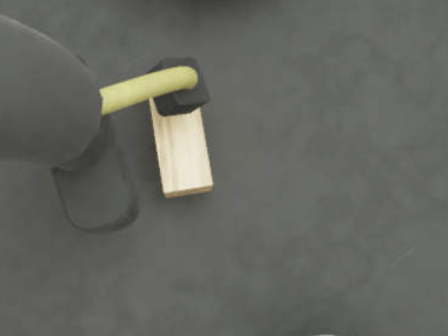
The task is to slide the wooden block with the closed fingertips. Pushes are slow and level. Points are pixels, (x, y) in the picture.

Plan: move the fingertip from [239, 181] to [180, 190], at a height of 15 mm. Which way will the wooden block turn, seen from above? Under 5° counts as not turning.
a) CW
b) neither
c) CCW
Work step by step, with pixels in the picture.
In the picture, it goes mostly left.
The center of mass is at [179, 134].
The push's line passes below the center of mass.
Pushing left, below the center of mass, turns it clockwise.
Answer: a
